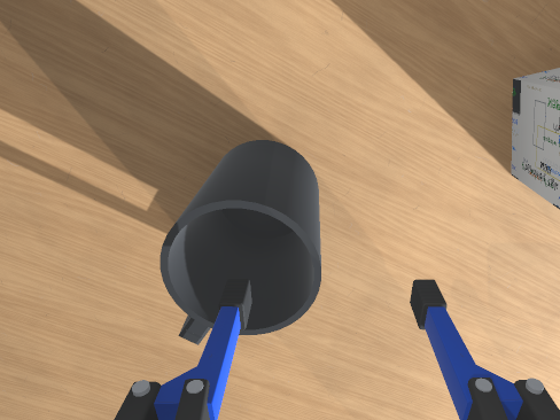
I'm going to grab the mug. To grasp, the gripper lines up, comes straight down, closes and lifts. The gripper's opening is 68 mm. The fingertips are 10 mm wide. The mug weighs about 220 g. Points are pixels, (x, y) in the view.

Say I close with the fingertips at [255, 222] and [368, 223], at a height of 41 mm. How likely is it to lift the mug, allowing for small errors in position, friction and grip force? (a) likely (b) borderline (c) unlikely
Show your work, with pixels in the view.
Way in: clear.
The fingers overlap it by 61 mm from their tips.
Width at the pads: 4 mm
Once gripped, the pads press on it about 5° from head-on.
Weight: about 220 g
Center of mass: [252, 229], 38 mm horizontally from the middle of where it's gripped
The pads can hold that.
Answer: a
